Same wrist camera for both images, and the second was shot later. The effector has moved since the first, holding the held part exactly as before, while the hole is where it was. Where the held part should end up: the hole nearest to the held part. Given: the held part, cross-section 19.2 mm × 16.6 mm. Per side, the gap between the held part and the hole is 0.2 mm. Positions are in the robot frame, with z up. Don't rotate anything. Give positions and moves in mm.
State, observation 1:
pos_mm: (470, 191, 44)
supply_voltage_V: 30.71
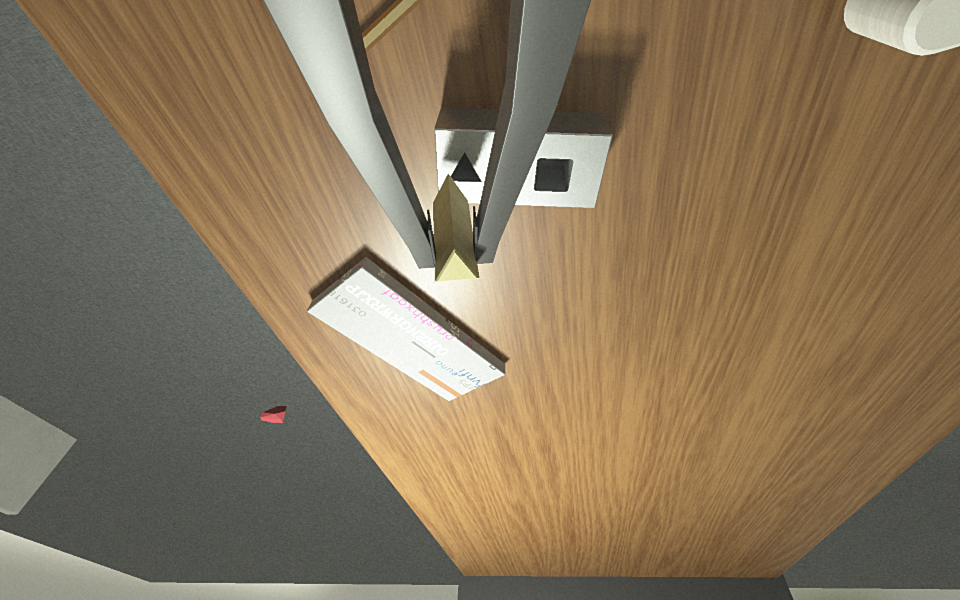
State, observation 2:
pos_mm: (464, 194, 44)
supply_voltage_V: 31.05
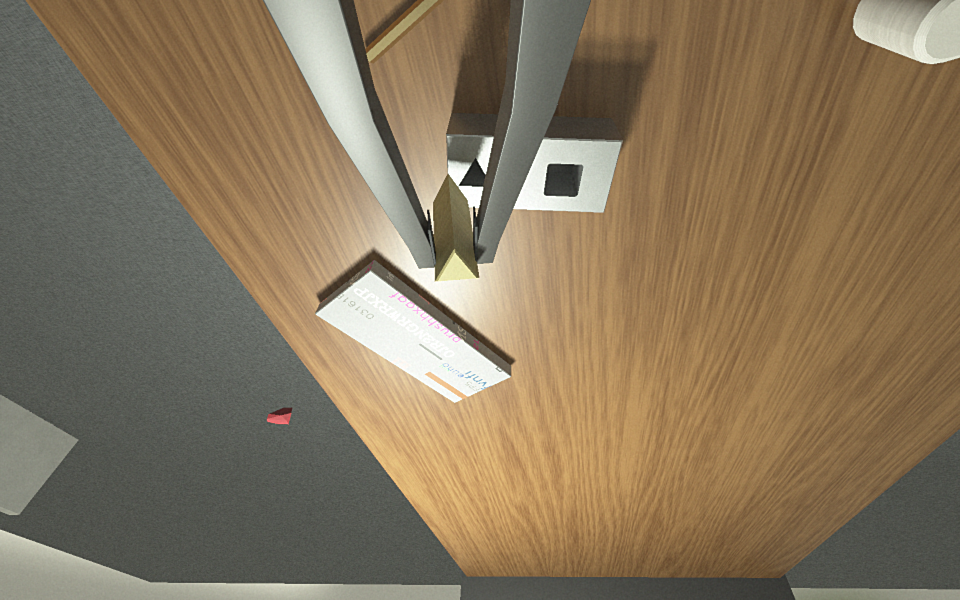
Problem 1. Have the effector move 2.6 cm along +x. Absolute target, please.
(490, 194, 44)
